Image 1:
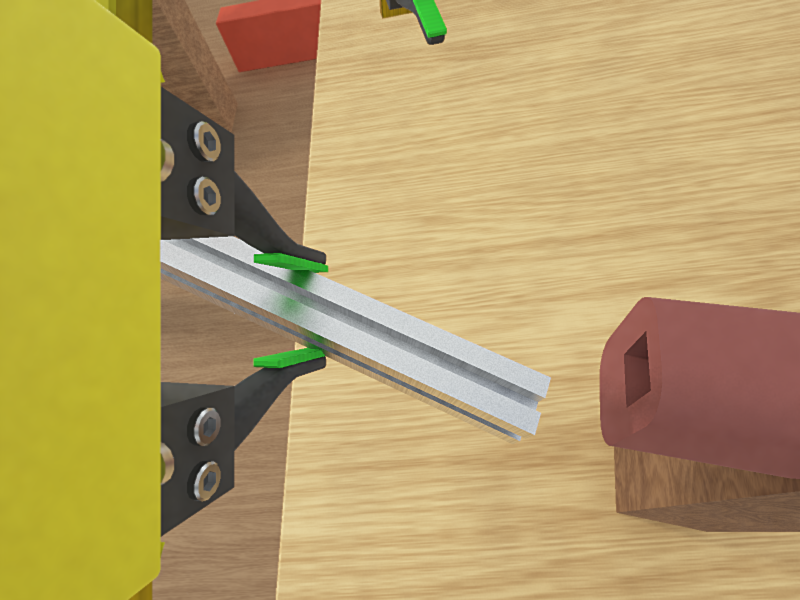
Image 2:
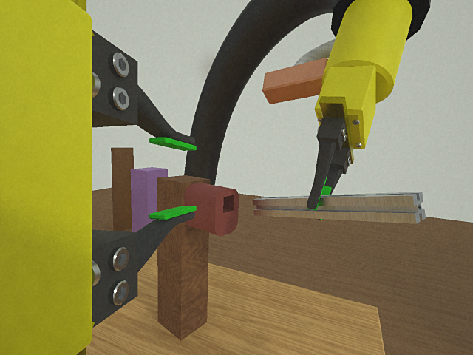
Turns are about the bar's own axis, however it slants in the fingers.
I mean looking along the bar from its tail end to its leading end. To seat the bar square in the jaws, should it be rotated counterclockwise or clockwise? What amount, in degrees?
clockwise, 29 degrees
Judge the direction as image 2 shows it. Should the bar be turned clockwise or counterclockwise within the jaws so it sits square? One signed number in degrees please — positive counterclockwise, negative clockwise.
-29
